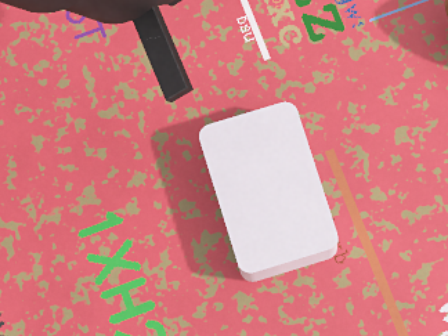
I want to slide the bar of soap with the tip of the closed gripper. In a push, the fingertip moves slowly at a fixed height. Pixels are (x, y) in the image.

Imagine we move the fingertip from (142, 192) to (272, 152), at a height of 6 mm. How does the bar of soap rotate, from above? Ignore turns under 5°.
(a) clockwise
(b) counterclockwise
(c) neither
a

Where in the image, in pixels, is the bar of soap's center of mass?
(268, 192)

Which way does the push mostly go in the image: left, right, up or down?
right
